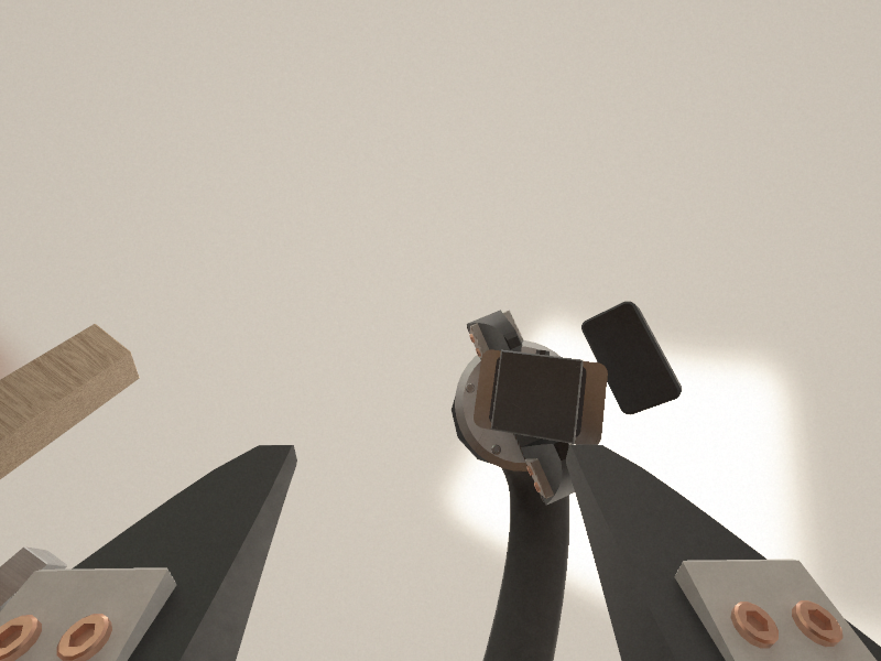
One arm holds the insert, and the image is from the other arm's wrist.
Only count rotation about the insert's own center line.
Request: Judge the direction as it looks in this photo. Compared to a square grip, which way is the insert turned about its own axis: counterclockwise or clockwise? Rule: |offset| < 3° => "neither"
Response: Clockwise

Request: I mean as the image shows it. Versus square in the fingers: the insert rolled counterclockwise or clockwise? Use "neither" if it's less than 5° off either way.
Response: Clockwise
